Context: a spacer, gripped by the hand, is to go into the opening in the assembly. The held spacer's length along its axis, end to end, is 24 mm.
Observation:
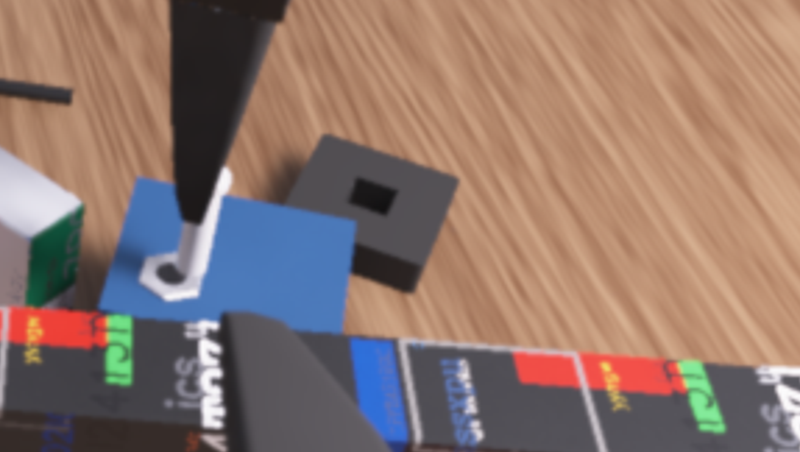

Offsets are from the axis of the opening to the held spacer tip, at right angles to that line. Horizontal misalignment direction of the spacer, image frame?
right
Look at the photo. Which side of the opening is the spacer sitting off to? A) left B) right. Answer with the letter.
B
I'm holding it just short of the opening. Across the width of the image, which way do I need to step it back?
To the left.
